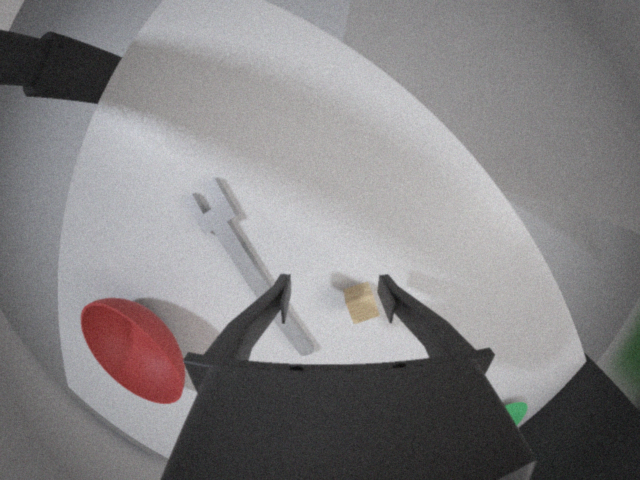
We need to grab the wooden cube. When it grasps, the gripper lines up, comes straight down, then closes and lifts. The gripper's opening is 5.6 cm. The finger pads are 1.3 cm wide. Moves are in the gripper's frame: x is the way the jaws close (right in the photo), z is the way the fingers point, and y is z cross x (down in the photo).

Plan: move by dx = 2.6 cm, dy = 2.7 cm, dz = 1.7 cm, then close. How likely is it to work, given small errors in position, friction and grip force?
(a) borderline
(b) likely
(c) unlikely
a

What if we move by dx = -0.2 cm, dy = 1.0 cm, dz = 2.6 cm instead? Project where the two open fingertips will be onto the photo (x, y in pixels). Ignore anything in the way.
[292, 279] and [366, 279]

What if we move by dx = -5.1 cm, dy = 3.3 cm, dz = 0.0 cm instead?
[224, 320] and [300, 324]

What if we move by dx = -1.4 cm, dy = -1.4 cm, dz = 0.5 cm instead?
[270, 258] and [357, 259]

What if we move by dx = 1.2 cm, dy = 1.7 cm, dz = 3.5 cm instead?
[312, 282] and [381, 282]
